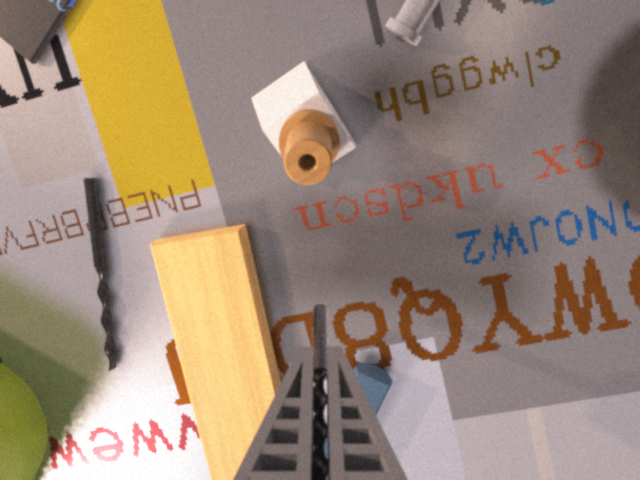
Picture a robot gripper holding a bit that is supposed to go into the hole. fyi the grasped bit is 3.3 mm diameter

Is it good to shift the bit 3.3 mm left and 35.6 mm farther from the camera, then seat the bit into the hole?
No. That move goes the wrong way. Move the bit 3.3 mm left and 35.6 mm closer to the camera. Then slide it straight in.
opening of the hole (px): (307,162)
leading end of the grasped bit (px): (320,309)
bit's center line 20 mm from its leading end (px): (320,361)
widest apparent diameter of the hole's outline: 17 px
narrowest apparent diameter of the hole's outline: 17 px
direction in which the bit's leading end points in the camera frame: [0.00, -0.43, 0.90]
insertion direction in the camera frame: [0.00, -0.43, 0.90]
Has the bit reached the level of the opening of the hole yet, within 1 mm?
yes
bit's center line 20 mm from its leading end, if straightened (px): (320,361)
